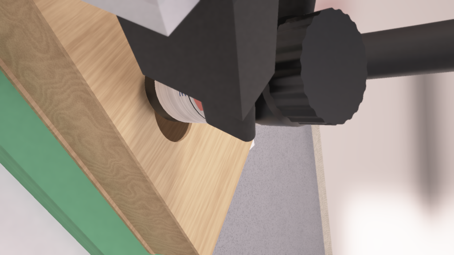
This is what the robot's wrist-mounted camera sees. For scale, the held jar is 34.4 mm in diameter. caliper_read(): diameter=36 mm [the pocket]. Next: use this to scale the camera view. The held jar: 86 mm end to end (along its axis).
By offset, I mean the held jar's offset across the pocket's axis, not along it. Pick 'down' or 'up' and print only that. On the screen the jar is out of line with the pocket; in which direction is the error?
up

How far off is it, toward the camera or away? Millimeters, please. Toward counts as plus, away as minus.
+10.1 mm

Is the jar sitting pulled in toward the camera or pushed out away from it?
Pulled in toward the camera, 10.1 mm.

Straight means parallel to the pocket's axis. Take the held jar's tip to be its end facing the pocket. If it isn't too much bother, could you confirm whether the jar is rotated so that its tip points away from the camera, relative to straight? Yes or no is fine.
Yes

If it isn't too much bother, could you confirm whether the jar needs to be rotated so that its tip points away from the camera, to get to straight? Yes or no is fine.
No

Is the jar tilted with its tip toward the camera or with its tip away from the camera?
It's tilted 26° with its tip away from the camera.
